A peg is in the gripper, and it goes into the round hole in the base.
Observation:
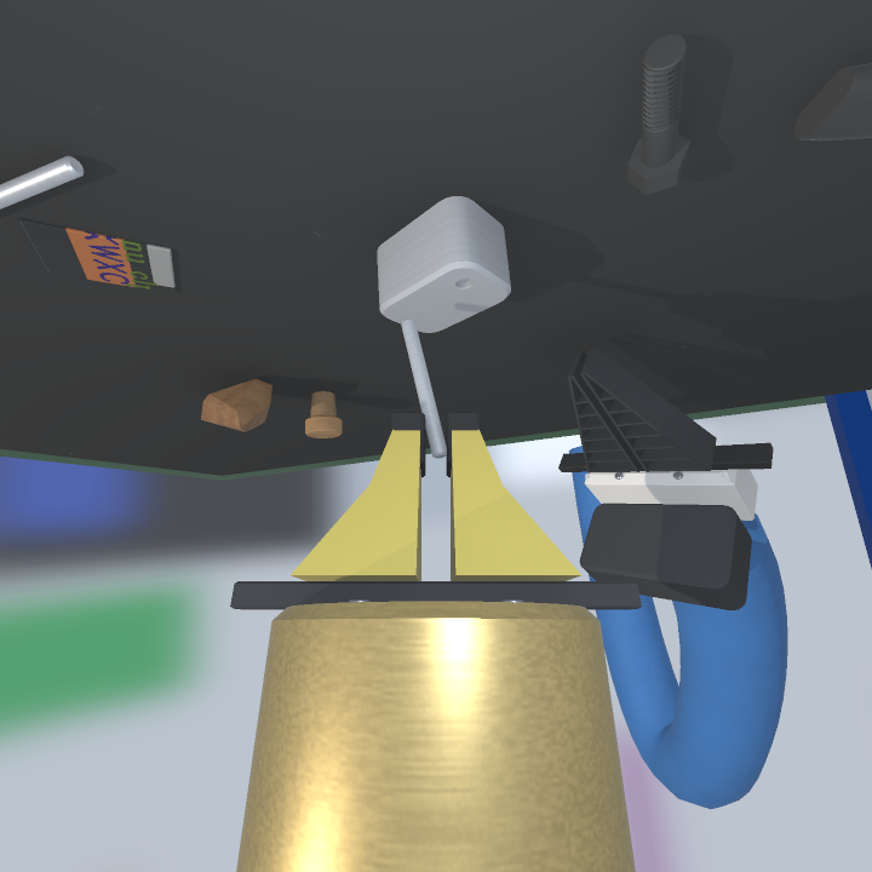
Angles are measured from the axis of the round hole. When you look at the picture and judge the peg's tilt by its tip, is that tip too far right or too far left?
The tip is too far left.

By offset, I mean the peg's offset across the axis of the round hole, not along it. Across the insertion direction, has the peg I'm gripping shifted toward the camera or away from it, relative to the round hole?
It has shifted away from the camera.

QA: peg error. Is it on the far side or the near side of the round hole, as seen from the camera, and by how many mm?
Far side, 4.0 mm

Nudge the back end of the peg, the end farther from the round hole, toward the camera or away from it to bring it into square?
Away from it
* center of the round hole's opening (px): (464, 283)
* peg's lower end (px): (407, 321)
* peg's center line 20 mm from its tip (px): (421, 378)
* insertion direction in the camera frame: [-0.07, -0.97, 0.21]
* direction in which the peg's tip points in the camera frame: [-0.23, -0.92, 0.31]

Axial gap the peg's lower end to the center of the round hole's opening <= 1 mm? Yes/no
no
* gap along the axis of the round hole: 8.9 mm
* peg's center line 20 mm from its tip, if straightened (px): (411, 382)
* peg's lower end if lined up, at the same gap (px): (467, 310)
